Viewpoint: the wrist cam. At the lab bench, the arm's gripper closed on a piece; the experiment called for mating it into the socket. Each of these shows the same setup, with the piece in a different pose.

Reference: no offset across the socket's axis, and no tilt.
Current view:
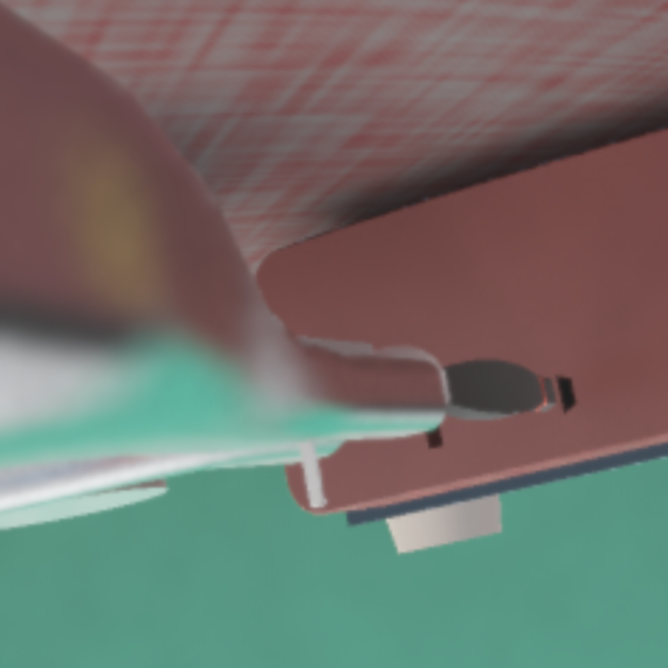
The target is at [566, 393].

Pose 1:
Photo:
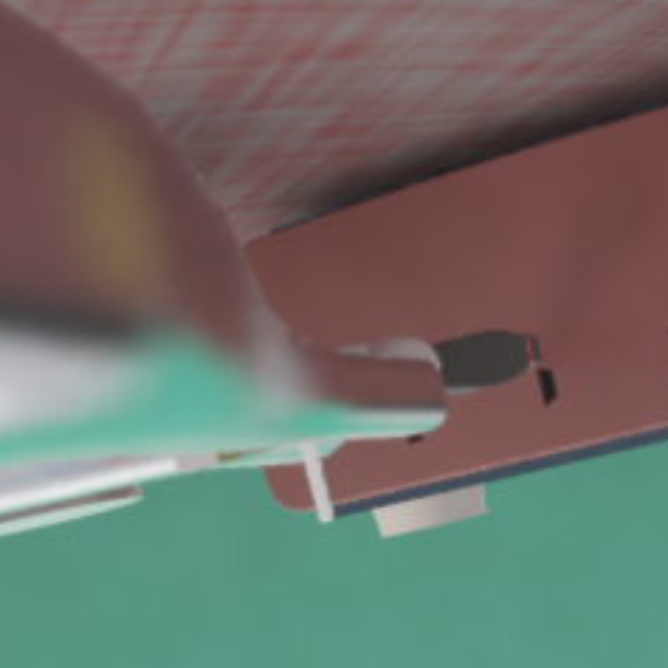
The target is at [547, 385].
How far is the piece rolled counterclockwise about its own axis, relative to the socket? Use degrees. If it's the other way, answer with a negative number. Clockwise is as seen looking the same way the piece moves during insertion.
0

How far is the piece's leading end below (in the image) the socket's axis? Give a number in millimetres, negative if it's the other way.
-5

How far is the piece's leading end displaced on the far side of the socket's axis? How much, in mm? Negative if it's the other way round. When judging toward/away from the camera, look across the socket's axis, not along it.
1

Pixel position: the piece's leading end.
[534, 349]

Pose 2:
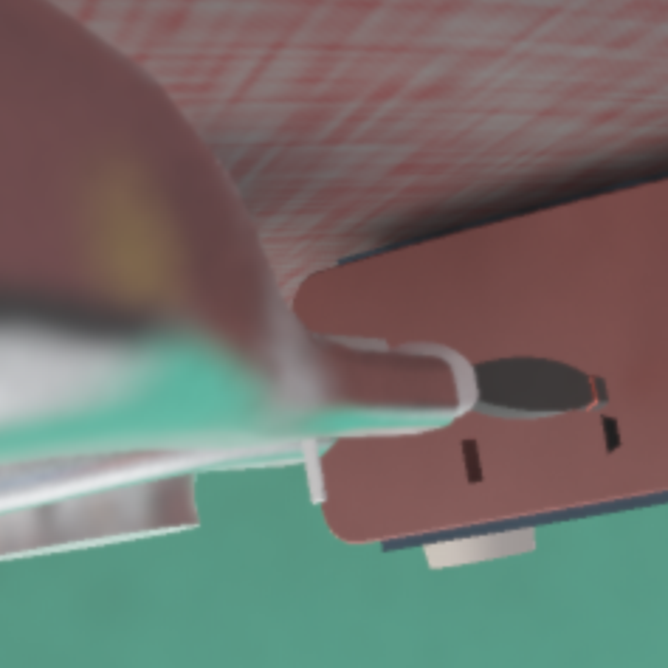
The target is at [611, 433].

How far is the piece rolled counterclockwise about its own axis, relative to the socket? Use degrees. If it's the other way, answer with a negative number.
2

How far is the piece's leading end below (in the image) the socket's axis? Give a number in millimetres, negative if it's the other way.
-6

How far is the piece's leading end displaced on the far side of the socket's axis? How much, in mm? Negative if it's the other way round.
-1

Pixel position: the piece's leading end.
[601, 391]

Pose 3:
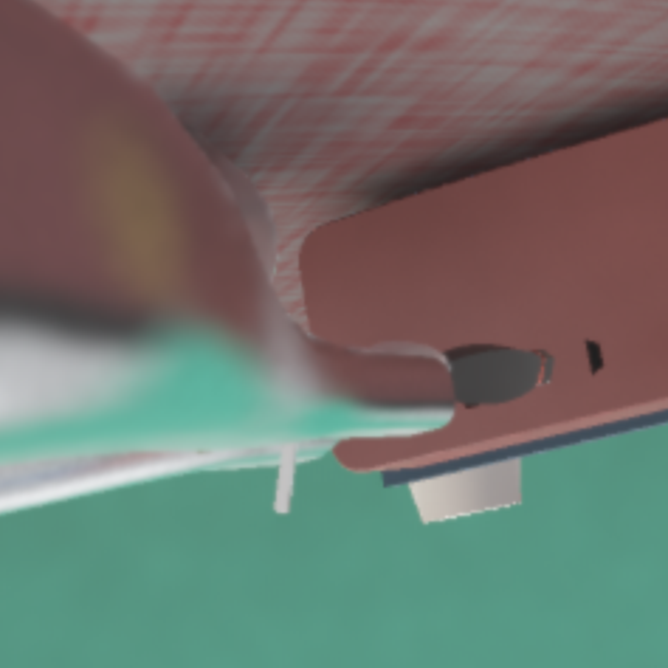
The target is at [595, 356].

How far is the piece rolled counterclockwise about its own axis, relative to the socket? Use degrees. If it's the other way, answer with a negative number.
-24

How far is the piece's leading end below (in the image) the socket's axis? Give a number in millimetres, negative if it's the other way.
3

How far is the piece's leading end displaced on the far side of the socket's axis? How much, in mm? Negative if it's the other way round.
-1

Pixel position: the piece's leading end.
[547, 368]

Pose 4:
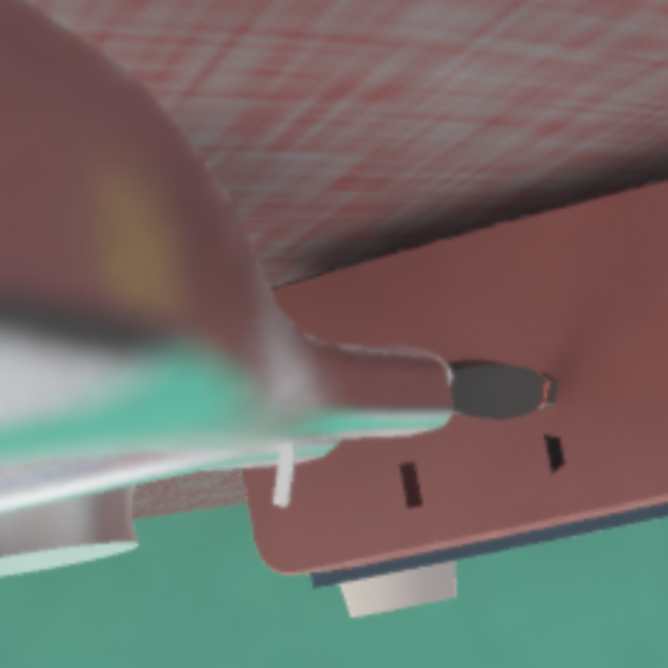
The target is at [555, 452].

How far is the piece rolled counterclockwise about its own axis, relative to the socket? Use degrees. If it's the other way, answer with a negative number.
-23

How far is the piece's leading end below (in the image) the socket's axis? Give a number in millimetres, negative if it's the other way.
-8

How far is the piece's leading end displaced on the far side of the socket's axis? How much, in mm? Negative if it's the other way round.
2

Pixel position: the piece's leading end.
[551, 391]
